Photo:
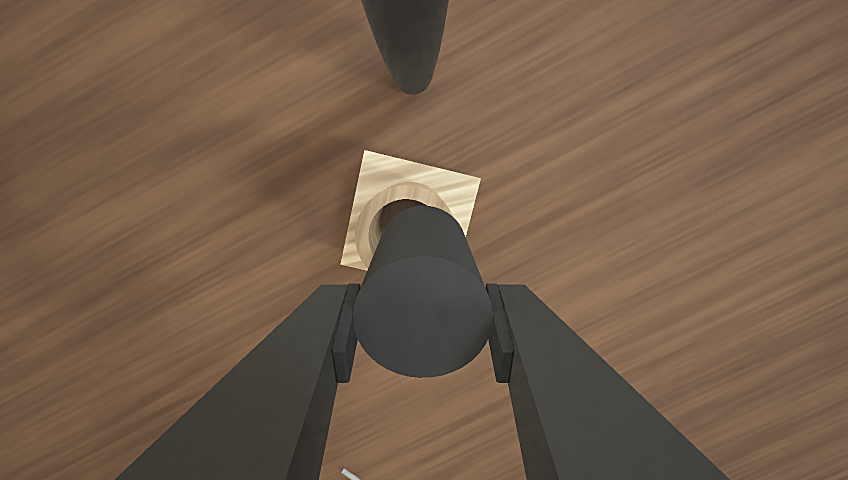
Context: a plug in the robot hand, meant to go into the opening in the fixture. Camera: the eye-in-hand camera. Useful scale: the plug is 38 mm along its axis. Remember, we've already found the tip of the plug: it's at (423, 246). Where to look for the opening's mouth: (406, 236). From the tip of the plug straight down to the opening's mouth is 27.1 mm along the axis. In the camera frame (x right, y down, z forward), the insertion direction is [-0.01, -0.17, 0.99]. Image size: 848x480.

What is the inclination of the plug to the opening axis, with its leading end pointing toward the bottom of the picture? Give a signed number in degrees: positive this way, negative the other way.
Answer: -11

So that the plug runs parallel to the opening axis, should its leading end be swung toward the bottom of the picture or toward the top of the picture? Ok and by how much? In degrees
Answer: Down, 11°

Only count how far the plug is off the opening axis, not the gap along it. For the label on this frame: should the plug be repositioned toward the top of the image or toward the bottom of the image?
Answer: Bottom

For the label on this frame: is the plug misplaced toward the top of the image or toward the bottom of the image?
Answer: Top

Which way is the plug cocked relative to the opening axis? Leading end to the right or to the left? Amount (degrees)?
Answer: 0°

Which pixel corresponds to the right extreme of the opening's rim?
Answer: (443, 236)

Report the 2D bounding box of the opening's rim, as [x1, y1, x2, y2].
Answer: [368, 199, 443, 273]

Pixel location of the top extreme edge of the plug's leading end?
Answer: (423, 205)

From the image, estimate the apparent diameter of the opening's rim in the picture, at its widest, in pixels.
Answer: 75 px

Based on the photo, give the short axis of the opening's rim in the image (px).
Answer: 74 px

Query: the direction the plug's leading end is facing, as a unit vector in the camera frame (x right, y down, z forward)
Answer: [0.00, -0.36, 0.93]

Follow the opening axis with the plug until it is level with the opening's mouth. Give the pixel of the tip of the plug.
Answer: (422, 232)
